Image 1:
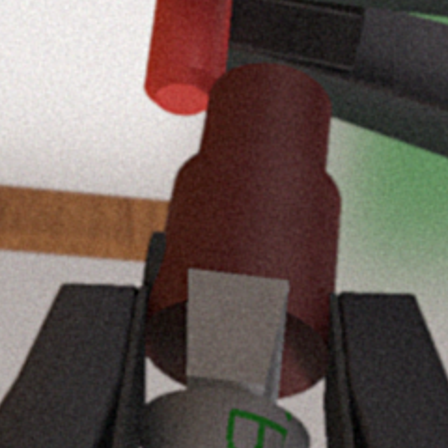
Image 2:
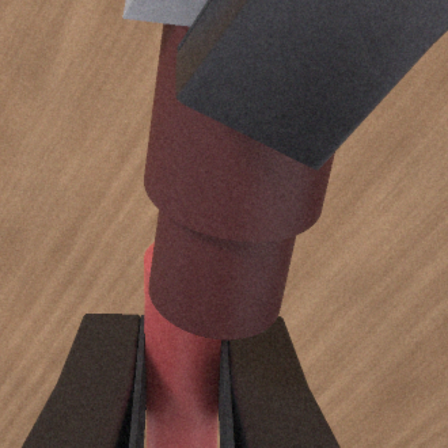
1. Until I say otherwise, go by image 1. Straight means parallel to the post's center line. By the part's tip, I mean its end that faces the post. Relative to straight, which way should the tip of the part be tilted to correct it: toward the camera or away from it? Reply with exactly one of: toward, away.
toward

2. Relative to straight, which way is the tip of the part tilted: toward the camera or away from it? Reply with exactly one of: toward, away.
away

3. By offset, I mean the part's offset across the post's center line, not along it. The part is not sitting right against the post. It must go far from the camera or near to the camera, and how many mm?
Far from the camera, by 4.7 mm.

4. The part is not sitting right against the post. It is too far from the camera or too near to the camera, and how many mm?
Too near to the camera, by 4.7 mm.

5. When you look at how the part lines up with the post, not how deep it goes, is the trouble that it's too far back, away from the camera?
No

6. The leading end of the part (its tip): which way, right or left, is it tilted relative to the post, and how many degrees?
Right, 4°

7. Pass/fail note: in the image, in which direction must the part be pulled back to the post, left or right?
Left

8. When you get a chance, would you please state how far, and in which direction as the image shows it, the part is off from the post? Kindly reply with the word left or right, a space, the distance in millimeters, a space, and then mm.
right 13.2 mm
